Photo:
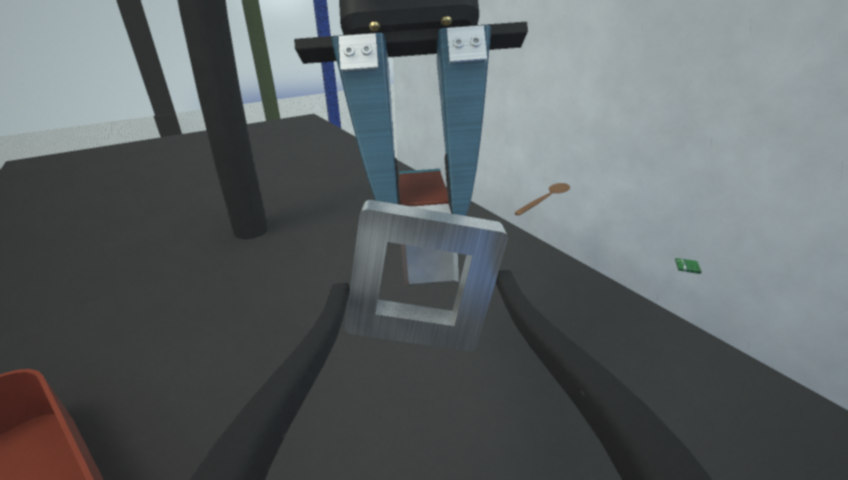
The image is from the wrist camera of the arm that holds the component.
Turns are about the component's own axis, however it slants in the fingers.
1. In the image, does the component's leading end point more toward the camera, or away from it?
Away

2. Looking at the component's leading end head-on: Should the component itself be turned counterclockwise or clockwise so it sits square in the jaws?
Clockwise
